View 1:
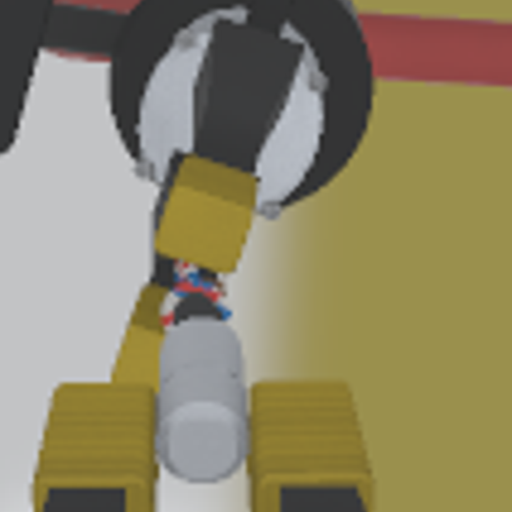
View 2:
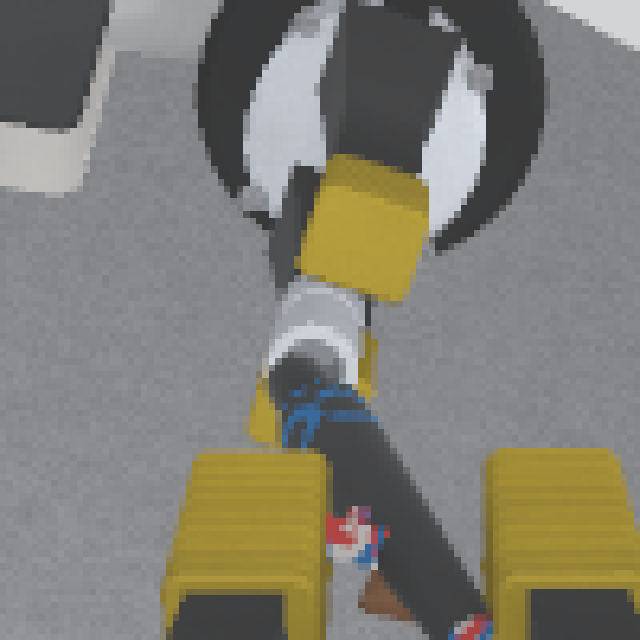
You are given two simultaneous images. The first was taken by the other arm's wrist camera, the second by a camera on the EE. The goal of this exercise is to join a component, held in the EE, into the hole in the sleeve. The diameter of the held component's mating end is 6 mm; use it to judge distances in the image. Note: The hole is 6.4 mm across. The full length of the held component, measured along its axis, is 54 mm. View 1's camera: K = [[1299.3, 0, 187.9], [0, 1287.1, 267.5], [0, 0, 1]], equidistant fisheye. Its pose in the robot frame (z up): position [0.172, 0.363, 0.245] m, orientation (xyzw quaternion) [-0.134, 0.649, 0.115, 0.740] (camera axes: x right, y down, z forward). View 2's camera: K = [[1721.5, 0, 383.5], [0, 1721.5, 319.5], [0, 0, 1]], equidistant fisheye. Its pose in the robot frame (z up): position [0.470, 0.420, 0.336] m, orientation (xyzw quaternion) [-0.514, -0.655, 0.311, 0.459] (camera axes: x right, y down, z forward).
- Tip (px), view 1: [199, 322]
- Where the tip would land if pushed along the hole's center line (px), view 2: [298, 364]
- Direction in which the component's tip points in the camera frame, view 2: [-0.28, -0.32, 0.90]
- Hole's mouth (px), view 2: [311, 370]
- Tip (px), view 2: [294, 381]
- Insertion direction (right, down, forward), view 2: [0.02, -0.27, 0.96]
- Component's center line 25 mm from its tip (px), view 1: [192, 306]
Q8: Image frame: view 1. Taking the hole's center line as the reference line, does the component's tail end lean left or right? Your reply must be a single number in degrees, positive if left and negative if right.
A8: 2.0
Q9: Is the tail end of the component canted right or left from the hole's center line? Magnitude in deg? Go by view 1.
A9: 2.0 degrees left
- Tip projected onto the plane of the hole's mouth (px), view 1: [199, 341]
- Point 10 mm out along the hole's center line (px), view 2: [305, 402]
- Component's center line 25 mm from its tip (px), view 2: [363, 483]
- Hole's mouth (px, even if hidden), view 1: [201, 353]
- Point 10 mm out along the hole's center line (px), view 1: [201, 320]
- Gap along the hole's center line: 5.7 mm
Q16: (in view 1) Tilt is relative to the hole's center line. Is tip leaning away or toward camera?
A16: toward
